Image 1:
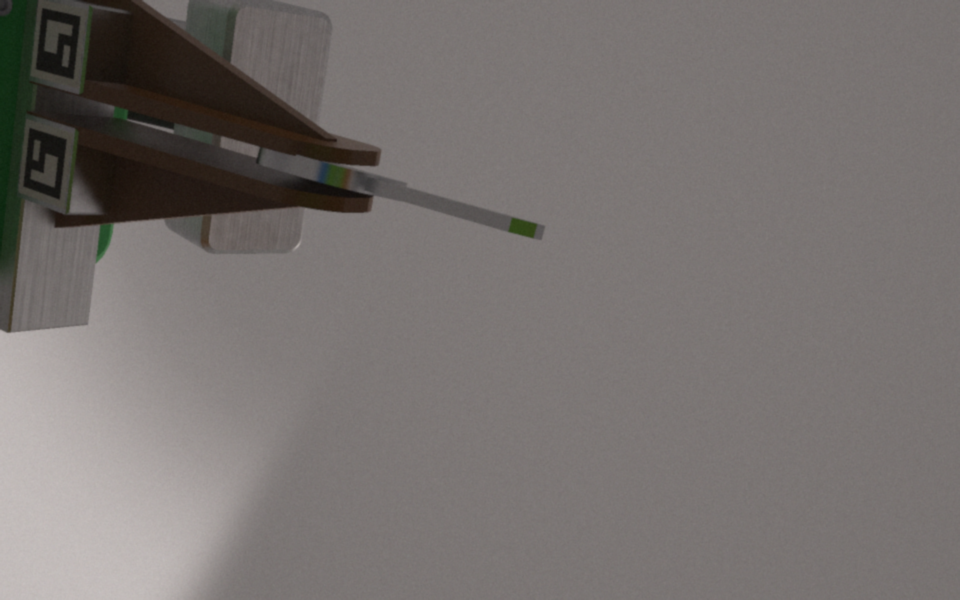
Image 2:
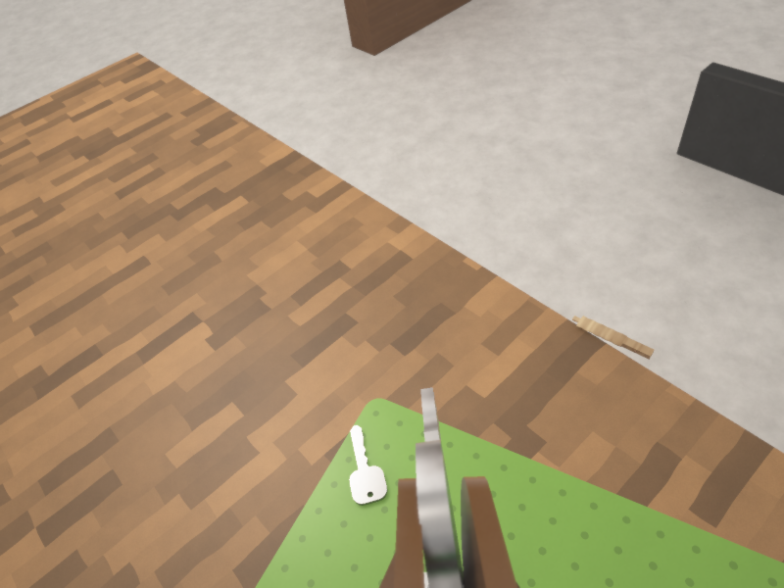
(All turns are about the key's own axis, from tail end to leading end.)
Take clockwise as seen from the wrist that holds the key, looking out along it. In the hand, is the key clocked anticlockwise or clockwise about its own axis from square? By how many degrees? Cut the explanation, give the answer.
anticlockwise, 7.4 degrees
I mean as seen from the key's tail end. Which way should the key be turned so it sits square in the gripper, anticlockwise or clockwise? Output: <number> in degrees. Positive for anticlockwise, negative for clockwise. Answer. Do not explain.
-7.4
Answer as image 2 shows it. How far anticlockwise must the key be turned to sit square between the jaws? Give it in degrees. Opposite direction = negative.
-7.4
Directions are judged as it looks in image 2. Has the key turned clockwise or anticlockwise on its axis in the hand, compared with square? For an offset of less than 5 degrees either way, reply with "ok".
anticlockwise
